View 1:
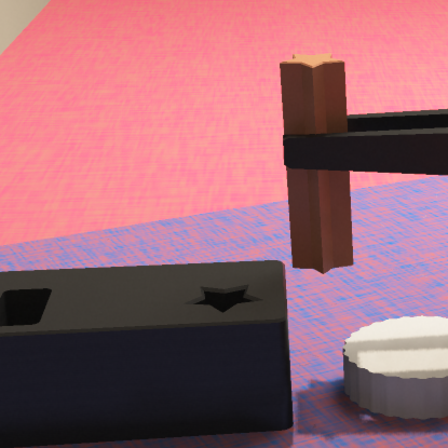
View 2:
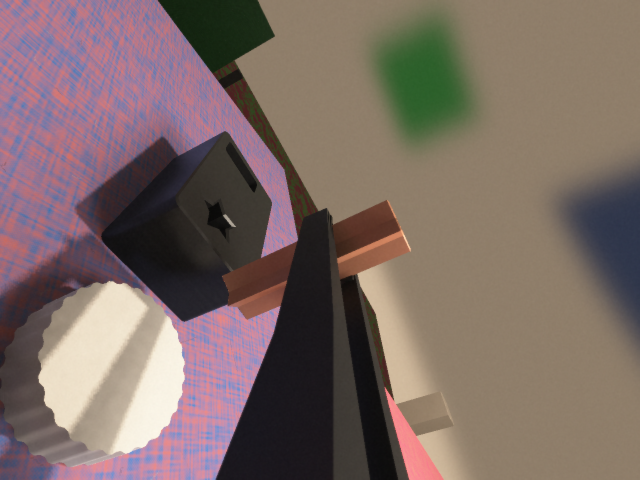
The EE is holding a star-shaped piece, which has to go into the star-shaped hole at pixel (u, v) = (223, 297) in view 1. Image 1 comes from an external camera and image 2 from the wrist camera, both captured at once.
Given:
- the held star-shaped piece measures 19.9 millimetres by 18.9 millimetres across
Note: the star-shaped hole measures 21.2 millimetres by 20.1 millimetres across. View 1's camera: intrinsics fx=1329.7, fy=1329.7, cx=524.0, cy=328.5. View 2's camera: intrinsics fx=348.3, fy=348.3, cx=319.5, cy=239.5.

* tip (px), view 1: [323, 263]
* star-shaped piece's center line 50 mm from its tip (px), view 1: [315, 116]
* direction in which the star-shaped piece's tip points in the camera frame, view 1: [-0.01, 0.91, 0.41]
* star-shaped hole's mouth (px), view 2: [219, 217]
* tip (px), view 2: [236, 295]
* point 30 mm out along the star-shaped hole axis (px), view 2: [278, 189]
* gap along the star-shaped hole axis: 2 mm
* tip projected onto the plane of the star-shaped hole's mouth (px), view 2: [231, 297]
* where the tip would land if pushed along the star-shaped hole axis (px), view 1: [323, 270]

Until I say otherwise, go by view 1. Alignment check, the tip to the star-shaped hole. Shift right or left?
left

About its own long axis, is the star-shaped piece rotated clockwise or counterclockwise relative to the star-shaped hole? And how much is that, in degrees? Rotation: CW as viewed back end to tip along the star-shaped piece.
clockwise, 2 degrees

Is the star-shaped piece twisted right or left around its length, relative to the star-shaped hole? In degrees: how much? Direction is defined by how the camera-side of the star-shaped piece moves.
left, 2 degrees

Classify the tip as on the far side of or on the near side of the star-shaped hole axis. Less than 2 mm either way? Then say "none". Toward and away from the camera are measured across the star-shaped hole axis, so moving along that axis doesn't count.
far side

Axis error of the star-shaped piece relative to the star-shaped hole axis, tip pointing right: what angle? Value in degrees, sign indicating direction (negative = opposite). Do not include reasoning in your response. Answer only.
1

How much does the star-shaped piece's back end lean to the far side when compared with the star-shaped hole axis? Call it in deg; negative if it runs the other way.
-1

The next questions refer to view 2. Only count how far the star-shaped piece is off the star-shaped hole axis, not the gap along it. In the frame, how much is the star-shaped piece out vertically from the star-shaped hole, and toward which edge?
33 mm, toward the bottom edge

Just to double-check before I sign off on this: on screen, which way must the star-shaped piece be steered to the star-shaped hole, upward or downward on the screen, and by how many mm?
Upward, 33 mm
